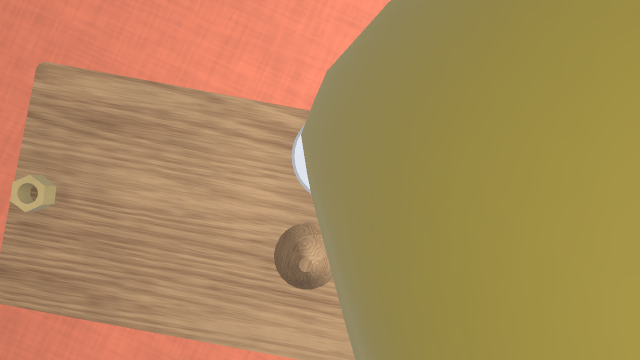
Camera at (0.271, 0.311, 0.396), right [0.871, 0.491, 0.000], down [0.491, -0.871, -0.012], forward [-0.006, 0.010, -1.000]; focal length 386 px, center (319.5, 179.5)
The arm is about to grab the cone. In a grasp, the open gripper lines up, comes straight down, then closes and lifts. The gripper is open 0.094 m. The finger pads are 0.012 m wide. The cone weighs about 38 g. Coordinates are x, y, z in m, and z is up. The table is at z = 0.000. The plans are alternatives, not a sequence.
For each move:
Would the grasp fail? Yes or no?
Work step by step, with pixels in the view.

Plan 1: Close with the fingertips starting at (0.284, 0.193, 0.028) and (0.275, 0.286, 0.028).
Open fingertips: (270, 299) and (311, 209)
Their height above the table: 0.028 m
Way in: clear.
The fingers overlap it by 0.009 m from their tips.
They meet a corner or a slope.
That's too steep for friction to hold.
Answer: Yes

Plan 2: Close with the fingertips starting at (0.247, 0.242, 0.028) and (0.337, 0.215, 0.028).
Open fingertips: (262, 234) and (331, 306)
Their height above the table: 0.028 m
Way in: clear.
The fingers overlap it by 0.015 m from their tips.
They meet a corner or a slope.
That's too steep for friction to hold.
Answer: Yes
